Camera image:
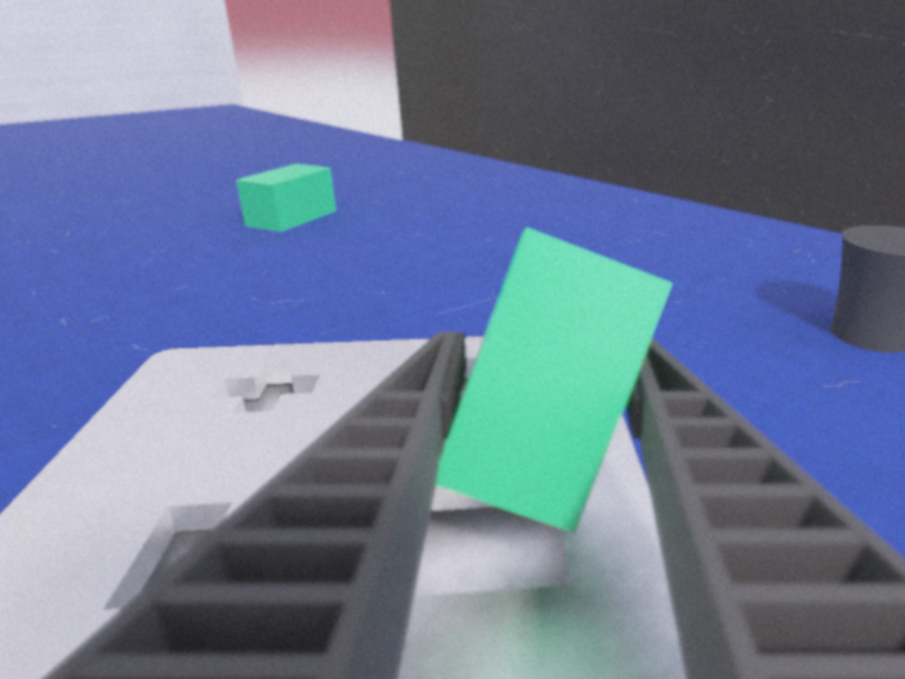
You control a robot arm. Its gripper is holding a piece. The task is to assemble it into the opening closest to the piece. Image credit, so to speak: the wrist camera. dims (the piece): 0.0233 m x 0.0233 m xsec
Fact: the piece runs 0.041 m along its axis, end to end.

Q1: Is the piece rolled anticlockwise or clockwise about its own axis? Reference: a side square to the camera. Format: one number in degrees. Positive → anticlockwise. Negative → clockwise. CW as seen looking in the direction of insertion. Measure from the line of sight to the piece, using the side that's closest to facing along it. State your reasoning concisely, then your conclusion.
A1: Across its bottom, its midline runs from (438, 460) to (567, 504)
Square to the camera, that would run from (440, 458) to (568, 507)
So it's rolled about 7° anticlockwise
Answer: 7

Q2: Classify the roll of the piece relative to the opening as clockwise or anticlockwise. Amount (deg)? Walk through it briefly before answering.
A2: Across its bottom, its midline runs from (438, 460) to (567, 504)
Matched to the opening, that would run from (438, 462) to (566, 502)
So it's rolled about 5° clockwise
Answer: 5 deg clockwise

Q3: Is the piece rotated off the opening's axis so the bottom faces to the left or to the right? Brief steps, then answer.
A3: Bottom at (503, 482)
30 mm back along its center line: (566, 317)
If it were straight, that would be at (498, 323)
The difference has a component of 72.0 px to the right
At about 6.3 px/mm, that's 72.0 / 6.3 = 11.4 mm
Its upper end leans asin(11.4 / 30) = 22° that way, so its bottom points to the left
Answer: left

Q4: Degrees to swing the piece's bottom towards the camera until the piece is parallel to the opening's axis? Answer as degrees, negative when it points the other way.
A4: -20

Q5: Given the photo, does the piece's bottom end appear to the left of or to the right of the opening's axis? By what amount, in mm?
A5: 3.3 mm right

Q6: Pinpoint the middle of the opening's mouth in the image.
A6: (486, 530)

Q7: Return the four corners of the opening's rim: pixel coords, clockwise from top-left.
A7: (417, 486), (553, 478), (570, 585), (402, 596)

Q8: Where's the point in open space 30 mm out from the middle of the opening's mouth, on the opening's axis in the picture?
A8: (479, 384)

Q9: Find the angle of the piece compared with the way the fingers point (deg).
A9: 110

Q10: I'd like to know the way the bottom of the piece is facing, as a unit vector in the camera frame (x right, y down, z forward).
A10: [-0.35, 0.93, 0.06]

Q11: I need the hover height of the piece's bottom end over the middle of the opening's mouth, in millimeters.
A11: 10.6

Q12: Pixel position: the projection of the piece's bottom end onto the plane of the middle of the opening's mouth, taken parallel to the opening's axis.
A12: (505, 530)

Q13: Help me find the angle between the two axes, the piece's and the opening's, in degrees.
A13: 29
